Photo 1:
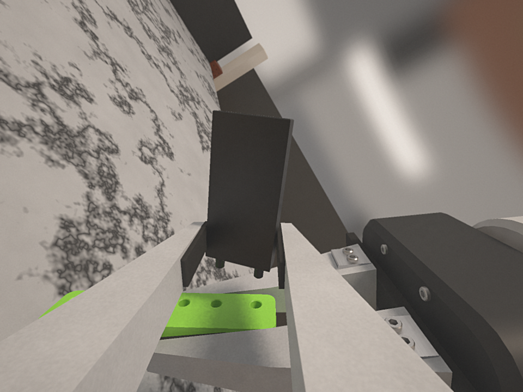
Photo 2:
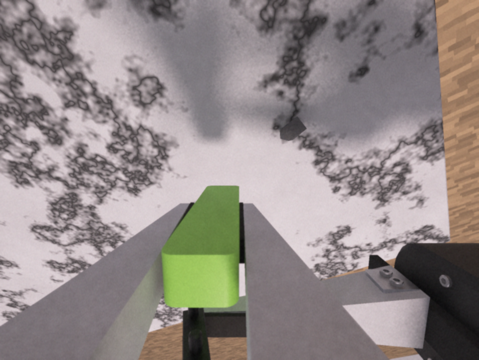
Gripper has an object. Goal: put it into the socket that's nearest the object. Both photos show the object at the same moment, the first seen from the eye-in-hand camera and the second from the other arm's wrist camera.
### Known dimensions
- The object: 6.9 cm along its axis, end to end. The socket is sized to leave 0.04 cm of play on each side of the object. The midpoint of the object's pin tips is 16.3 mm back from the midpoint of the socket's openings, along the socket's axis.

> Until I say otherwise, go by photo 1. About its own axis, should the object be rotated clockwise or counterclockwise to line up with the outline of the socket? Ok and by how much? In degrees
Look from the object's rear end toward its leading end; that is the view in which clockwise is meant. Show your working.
Across its leading end, its midline runs from (215, 265) to (262, 277)
Matched to the socket, that would run from (213, 268) to (263, 274)
So it's rolled about 13° clockwise
=> counterclockwise, 13°
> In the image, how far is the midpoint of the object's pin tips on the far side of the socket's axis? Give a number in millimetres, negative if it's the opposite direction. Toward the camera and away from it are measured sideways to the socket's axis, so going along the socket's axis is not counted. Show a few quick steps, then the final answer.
Photo 1: leading end at (238, 271), socket at (235, 303)
Photo 2: leading end at (194, 315), socket at (197, 272)
Let g be the gap along the axis, d the offset away from photo 1's camera, and s the offset to the right in photo 1
s ≈ 1.6 mm
In photo 1 it looks 13.5 mm out along the axis: 0.78 g + 0.62 d = 13.5
In photo 2 it looks -1.7 mm across the axis (right is positive): -0.95 d - 0.32 s = -1.7
Solving: g = 16.3 mm, d = 1.3 mm
=> 1.3
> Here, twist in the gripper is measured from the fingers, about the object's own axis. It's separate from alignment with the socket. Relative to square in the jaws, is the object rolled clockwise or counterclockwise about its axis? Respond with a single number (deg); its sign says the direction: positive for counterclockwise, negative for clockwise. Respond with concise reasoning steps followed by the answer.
Across its leading end, its midline runs from (215, 265) to (262, 277)
Square in the fingers, that would run from (213, 268) to (263, 274)
So it's rolled about 13° clockwise
=> -13
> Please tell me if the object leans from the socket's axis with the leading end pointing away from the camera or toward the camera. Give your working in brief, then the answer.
If it were straight, the object would be seen about 58° from end-on
It's seen about 56° from end-on
Its rear end leans 58 - 56 = 2° toward the camera, so its leading end points away from the camera
=> away
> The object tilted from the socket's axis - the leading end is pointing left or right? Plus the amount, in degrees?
left, 6°
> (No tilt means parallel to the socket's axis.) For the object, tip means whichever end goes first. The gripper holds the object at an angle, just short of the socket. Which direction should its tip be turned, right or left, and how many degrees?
Right, 6 degrees
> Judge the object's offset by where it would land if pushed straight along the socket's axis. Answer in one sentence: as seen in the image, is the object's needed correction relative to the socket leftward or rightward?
Its needed correction is leftward.
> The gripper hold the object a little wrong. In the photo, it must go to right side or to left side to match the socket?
Left side
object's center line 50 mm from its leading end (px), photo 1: (248, 164)
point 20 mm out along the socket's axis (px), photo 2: (198, 321)
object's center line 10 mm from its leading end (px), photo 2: (195, 341)
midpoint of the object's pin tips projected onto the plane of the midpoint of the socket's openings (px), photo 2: (192, 274)
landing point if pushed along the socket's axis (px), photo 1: (239, 301)
